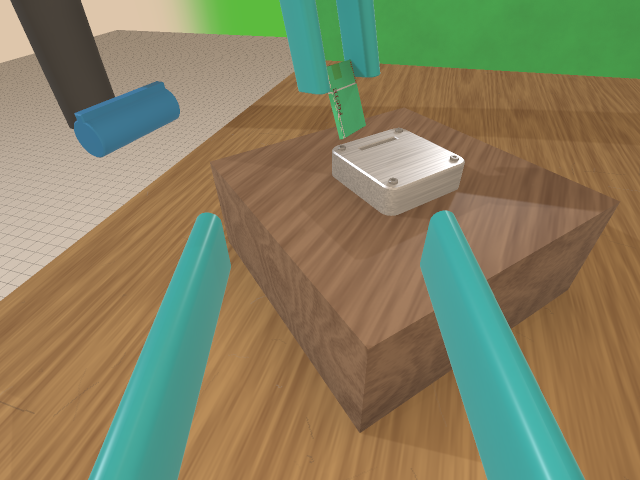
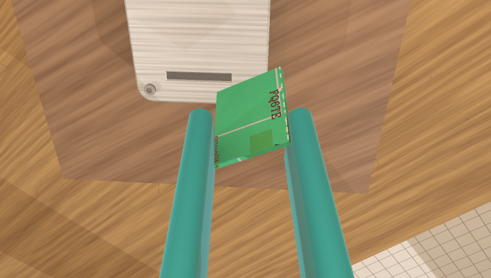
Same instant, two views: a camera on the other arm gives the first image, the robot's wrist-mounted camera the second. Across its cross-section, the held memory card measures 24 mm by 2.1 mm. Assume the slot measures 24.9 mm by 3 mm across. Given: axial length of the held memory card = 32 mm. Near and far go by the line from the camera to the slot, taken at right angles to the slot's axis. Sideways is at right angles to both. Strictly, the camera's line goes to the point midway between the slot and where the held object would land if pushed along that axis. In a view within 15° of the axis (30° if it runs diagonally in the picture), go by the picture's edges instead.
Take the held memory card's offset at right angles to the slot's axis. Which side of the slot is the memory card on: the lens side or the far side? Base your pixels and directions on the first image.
the lens side
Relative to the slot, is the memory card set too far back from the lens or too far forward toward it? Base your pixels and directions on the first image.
Too far forward toward the lens, 15 mm.
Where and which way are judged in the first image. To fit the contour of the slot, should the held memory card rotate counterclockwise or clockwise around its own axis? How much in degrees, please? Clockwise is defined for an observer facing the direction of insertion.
clockwise, 27°
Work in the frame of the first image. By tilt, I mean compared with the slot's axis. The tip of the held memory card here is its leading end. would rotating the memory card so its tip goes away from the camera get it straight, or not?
yes
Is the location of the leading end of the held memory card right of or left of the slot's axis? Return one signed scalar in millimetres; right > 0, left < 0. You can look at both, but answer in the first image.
-13
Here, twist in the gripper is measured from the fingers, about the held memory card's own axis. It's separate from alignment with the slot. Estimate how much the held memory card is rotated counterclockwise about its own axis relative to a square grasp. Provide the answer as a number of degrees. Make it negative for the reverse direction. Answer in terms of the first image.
27
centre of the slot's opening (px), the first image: (378, 143)
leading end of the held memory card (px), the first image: (353, 132)
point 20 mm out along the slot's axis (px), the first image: (381, 106)
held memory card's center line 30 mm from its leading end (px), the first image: (338, 67)
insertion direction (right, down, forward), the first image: [0.02, 0.76, 0.64]
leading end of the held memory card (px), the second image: (248, 81)
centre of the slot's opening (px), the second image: (198, 76)
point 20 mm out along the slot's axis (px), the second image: (187, 97)
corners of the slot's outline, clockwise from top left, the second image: (165, 72), (231, 74), (231, 81), (166, 79)
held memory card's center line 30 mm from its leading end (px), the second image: (250, 150)
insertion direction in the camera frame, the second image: [0.07, -0.49, 0.87]
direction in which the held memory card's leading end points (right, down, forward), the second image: [-0.01, -0.76, 0.65]
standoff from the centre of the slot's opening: 12 mm
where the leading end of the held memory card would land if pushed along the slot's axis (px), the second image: (250, 69)
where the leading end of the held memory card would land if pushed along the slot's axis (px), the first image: (352, 154)
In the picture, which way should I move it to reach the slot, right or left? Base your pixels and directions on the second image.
left
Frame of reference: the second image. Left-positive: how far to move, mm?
17 mm
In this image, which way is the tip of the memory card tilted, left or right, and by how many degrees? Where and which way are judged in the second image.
Left, 11 degrees
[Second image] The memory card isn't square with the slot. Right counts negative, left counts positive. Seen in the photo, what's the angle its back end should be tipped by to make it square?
11°
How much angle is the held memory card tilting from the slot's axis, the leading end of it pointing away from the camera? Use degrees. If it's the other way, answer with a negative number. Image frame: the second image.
-18
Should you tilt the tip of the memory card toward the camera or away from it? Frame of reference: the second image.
away
